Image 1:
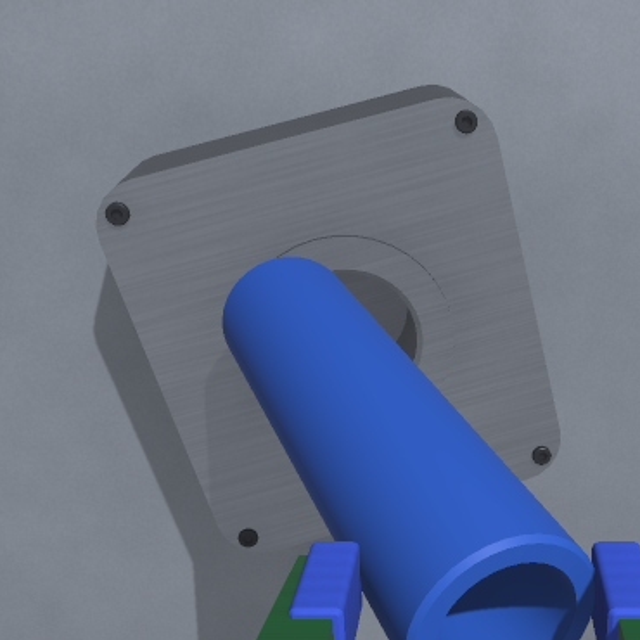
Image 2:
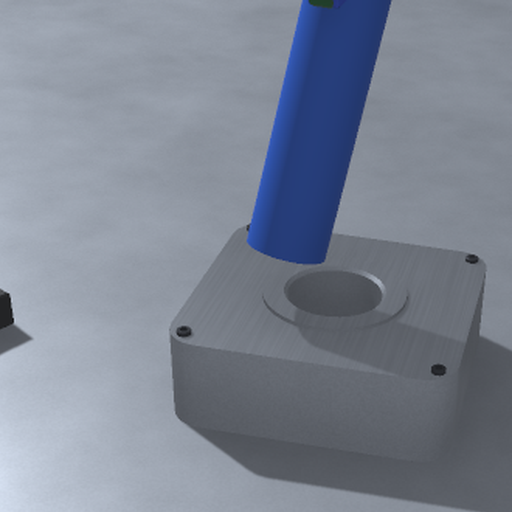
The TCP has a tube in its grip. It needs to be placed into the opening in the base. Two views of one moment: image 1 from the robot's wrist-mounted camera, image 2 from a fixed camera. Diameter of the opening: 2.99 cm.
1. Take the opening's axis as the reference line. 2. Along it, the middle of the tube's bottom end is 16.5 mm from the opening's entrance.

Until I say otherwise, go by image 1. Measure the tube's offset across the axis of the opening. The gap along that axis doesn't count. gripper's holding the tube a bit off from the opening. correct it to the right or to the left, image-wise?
to the right
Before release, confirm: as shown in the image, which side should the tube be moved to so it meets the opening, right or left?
Right
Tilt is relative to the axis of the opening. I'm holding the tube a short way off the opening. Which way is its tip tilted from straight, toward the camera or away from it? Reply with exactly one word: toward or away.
toward
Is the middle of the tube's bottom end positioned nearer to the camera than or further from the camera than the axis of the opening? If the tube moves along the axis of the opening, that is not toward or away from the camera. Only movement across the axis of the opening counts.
nearer
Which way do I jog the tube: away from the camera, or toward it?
away
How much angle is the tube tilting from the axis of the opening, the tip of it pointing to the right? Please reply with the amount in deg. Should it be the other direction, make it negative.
-17
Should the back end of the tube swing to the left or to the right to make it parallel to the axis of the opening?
left
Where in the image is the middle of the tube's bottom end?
(287, 318)
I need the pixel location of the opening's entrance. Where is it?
(346, 343)
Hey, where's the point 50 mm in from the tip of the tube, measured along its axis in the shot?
(379, 448)
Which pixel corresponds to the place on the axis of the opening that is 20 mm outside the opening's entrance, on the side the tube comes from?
(349, 378)
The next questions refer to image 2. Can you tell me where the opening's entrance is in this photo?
(335, 290)
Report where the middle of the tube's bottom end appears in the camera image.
(286, 249)
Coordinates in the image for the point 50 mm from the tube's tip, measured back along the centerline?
(325, 87)
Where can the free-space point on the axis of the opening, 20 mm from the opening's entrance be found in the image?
(336, 233)
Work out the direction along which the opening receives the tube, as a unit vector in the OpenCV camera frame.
[-0.08, 0.83, 0.55]
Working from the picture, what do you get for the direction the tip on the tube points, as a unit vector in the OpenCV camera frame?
[-0.27, 0.90, 0.33]
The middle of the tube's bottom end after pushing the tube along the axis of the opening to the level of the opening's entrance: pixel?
(286, 296)
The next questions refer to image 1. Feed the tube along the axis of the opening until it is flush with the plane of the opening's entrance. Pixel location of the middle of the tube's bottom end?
(289, 293)
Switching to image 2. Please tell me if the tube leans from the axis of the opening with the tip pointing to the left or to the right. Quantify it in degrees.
left, 13 deg
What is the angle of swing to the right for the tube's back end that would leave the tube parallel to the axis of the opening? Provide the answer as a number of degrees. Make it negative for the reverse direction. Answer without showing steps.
-13
